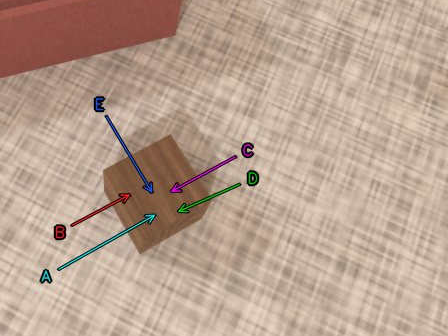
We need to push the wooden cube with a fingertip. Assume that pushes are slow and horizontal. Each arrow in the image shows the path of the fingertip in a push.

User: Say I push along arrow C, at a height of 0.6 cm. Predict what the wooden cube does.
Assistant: It slides along with almost no turn.
